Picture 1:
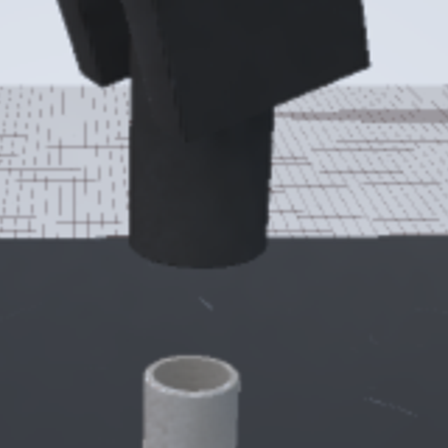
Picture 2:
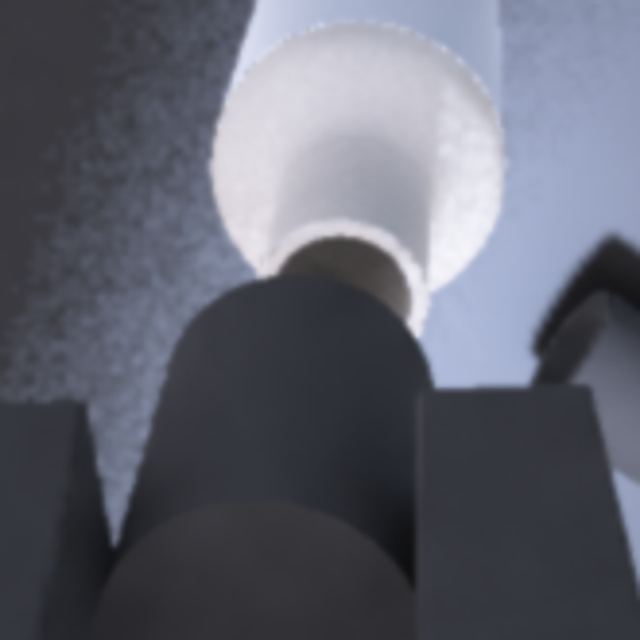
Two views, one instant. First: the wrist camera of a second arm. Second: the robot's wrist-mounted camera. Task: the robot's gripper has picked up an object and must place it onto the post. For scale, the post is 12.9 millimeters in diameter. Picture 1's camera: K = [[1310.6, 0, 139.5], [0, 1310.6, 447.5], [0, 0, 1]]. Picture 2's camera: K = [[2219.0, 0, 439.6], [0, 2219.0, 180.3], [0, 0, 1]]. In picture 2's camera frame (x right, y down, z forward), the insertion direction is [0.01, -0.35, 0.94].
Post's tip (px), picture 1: (191, 374)
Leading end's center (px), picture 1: (197, 244)
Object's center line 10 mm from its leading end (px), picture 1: (200, 169)
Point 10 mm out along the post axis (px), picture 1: (194, 305)
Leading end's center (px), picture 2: (300, 395)
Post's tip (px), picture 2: (341, 301)
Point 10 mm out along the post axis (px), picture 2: (333, 358)
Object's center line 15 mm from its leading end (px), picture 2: (282, 505)
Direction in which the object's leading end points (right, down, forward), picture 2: [0.01, -0.35, 0.94]
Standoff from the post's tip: 1.78 cm
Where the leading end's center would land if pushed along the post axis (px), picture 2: (317, 289)
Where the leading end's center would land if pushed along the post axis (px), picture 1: (193, 368)
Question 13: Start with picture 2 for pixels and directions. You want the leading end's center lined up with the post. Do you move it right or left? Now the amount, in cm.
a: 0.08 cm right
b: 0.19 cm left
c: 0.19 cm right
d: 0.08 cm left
c
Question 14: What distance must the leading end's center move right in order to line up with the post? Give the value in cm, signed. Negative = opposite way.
0.19
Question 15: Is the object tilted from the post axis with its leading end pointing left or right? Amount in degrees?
0.0 degrees
